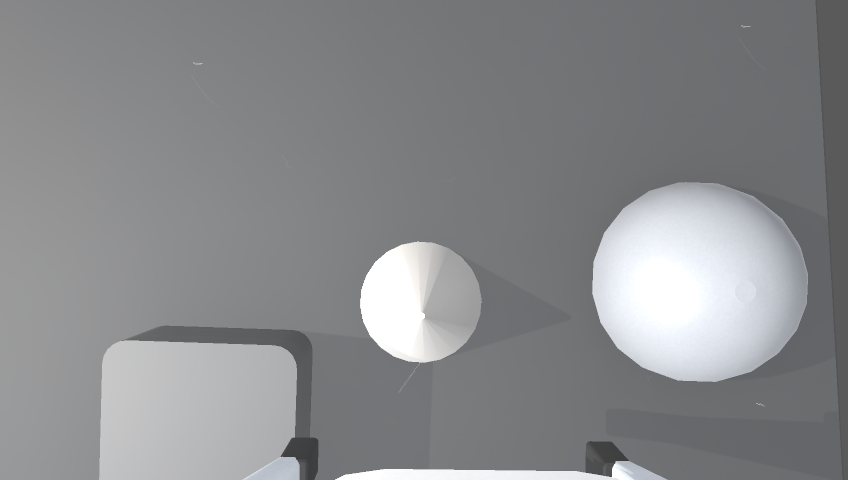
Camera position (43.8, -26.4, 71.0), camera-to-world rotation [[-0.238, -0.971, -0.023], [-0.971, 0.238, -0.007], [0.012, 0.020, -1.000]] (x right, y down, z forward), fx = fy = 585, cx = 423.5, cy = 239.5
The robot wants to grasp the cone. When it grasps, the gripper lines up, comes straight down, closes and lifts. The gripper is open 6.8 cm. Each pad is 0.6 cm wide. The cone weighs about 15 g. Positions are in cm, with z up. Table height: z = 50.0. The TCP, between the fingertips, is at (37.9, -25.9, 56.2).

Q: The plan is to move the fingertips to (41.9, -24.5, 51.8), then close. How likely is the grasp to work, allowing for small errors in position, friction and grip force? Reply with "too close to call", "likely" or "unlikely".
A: too close to call
